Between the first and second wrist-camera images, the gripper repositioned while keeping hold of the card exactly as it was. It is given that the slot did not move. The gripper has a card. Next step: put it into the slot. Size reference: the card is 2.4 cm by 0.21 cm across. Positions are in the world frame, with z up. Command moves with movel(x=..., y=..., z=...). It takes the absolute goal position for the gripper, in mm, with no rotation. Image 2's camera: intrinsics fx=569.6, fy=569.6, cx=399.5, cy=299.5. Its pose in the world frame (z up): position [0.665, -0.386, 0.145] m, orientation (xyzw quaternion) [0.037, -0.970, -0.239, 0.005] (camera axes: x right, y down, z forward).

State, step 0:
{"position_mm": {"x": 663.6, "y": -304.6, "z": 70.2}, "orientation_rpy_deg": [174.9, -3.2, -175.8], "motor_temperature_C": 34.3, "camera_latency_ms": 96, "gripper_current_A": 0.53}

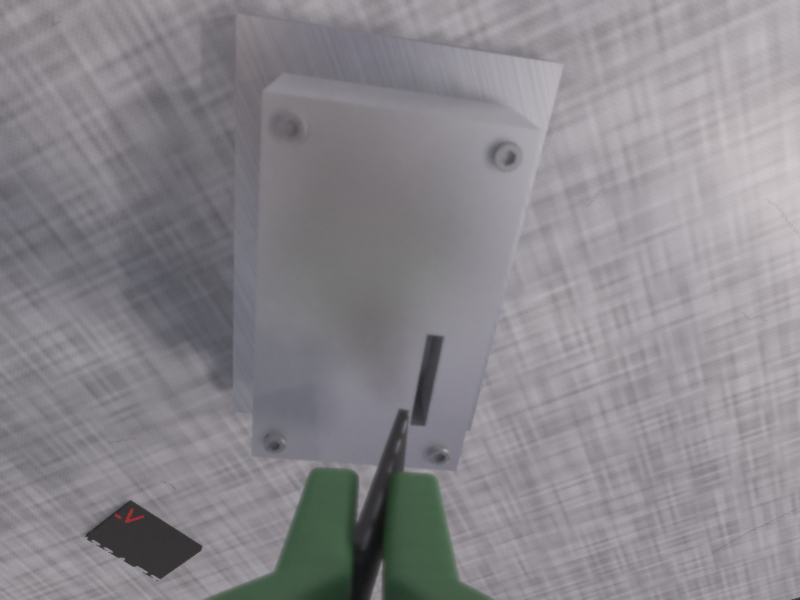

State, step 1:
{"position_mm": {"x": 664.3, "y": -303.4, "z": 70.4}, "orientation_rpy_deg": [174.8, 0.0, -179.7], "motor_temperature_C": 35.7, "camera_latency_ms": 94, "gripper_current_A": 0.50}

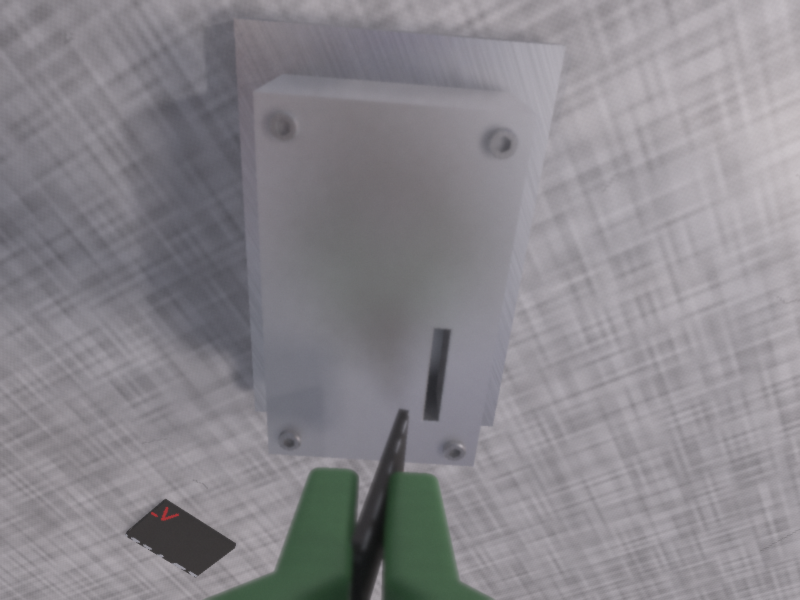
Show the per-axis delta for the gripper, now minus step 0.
{"x": 0.7, "y": 1.2, "z": 0.2}

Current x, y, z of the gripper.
{"x": 664.3, "y": -303.4, "z": 70.4}

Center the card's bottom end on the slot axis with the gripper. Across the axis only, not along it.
movel(x=656.7, y=-311.2, z=70.4)
